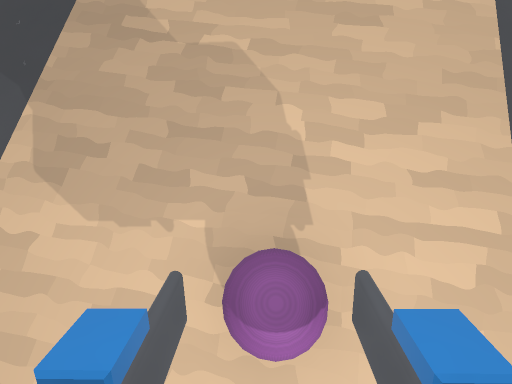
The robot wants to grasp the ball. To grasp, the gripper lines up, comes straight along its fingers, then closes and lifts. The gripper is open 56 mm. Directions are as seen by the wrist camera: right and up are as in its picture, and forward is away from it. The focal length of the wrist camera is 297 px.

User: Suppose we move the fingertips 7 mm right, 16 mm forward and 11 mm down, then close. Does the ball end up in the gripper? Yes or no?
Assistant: Yes

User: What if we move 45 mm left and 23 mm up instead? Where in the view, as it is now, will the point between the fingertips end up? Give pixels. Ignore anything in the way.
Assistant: (134, 227)

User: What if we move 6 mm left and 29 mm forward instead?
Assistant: (251, 272)
